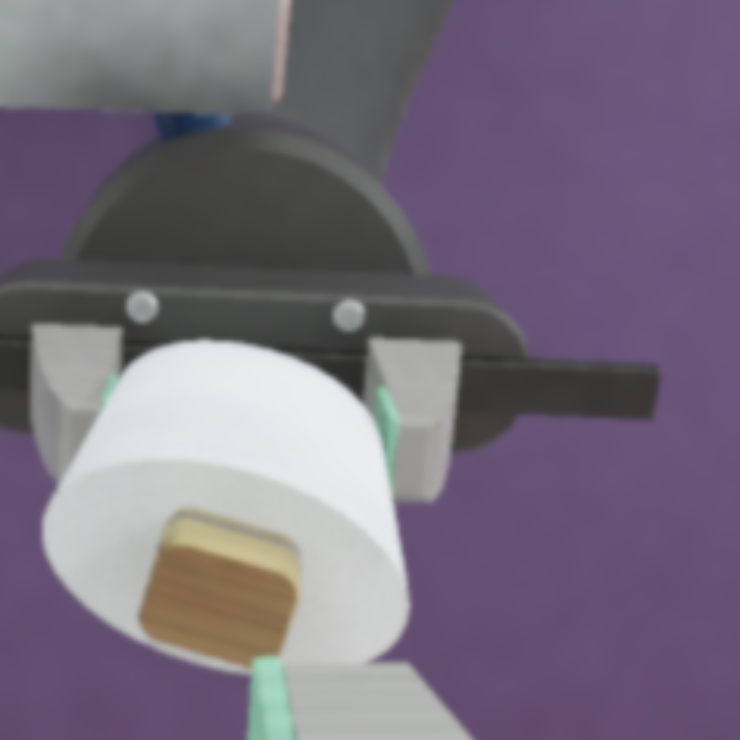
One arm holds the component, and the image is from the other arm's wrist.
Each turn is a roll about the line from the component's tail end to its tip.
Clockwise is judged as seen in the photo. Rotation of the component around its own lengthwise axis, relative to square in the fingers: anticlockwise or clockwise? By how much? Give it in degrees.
clockwise, 13°
